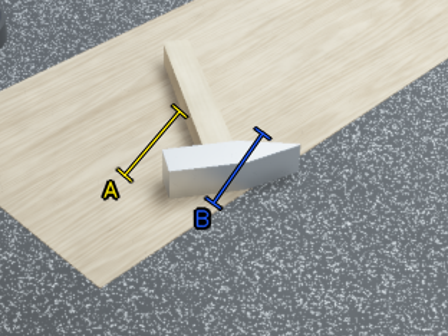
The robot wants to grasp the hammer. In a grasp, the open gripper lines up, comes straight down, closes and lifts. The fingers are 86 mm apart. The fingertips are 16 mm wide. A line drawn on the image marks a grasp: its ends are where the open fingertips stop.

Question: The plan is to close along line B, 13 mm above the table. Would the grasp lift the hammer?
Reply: Yes
